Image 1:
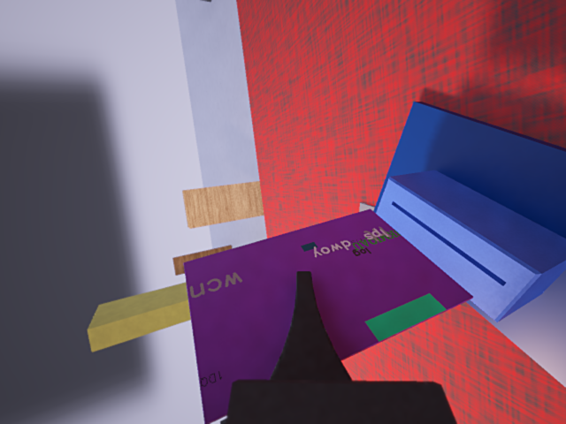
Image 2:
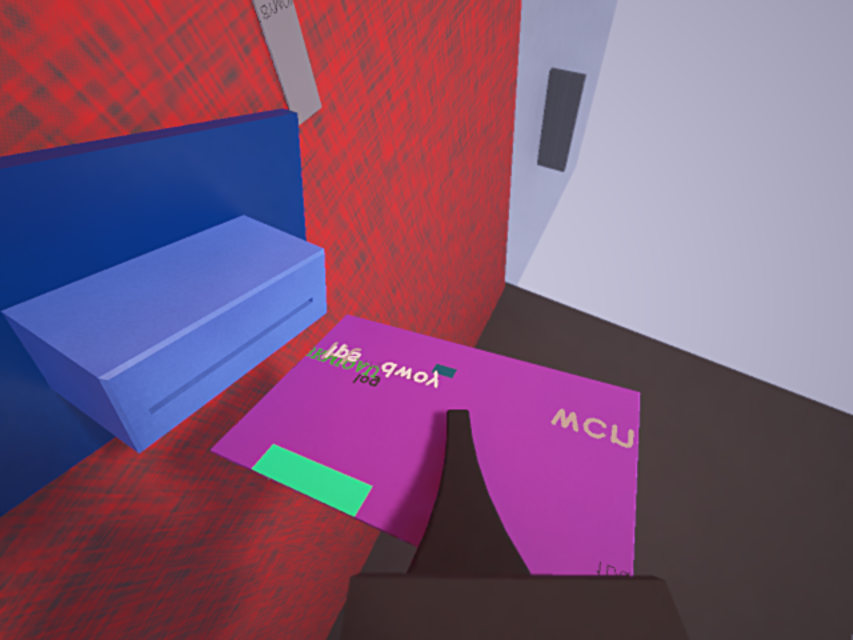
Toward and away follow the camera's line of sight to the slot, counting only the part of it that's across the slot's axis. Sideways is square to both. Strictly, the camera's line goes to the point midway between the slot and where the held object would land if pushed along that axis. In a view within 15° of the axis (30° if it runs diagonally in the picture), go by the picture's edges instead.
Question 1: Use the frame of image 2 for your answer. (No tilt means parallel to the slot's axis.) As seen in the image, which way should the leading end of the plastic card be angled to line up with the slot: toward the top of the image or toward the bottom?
top

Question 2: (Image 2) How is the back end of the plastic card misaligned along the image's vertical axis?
Tilted up

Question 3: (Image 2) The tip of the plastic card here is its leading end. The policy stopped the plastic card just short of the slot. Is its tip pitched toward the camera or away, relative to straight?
Its tip is pitched away from the camera.

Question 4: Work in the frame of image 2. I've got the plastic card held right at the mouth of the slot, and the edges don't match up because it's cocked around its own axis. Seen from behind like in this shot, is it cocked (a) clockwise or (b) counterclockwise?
b
